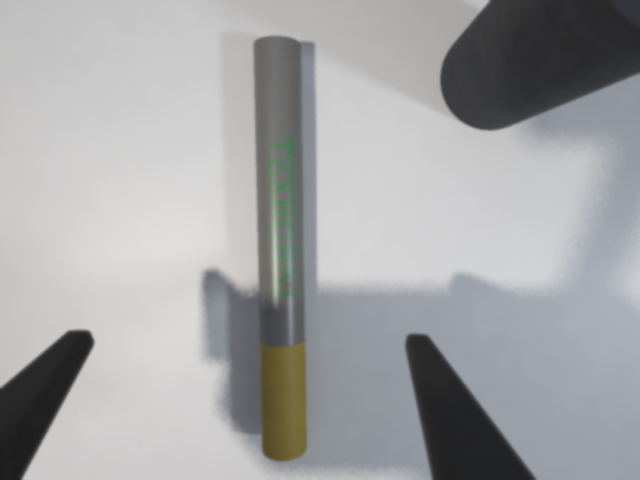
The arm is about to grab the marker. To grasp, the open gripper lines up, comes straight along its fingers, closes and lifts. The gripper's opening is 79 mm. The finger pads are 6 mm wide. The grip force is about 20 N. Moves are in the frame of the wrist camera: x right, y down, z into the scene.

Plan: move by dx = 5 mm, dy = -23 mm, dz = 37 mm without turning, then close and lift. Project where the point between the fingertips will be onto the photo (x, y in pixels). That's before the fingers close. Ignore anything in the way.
(282, 244)

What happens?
It's held firmly, and lifts cleanly.
